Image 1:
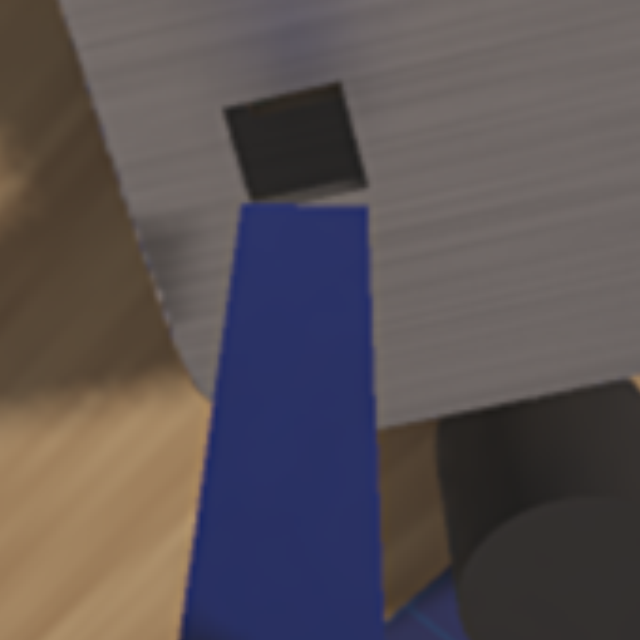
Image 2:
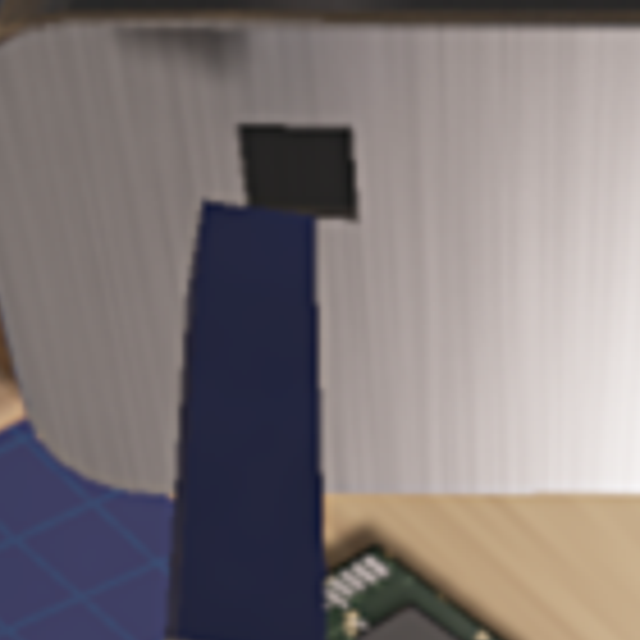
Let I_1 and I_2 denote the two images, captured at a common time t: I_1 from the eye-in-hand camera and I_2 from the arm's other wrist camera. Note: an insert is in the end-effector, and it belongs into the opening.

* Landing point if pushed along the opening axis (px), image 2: [264, 171]
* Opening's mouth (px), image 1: [294, 149]
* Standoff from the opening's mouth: 11 mm
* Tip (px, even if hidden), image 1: [303, 257]
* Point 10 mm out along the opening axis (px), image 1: [296, 217]
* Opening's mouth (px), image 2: [298, 173]
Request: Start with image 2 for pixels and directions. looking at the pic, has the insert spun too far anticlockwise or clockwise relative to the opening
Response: clockwise
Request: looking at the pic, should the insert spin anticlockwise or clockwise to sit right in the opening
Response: anticlockwise
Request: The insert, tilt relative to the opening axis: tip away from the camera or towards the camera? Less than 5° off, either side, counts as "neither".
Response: neither
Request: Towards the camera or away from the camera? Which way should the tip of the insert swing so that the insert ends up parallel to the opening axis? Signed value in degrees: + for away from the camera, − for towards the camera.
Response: -3
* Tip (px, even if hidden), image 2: [250, 250]
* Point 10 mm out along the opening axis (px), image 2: [287, 245]
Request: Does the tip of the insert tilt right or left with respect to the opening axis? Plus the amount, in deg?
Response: Left, 5°
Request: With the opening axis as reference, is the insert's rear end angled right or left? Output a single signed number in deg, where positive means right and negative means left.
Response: 5
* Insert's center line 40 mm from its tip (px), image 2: [243, 615]
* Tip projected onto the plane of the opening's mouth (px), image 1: [300, 180]
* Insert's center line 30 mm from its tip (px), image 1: [290, 528]
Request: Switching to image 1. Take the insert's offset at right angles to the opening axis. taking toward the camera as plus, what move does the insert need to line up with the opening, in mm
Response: +3 mm
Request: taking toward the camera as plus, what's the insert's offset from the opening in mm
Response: -3 mm
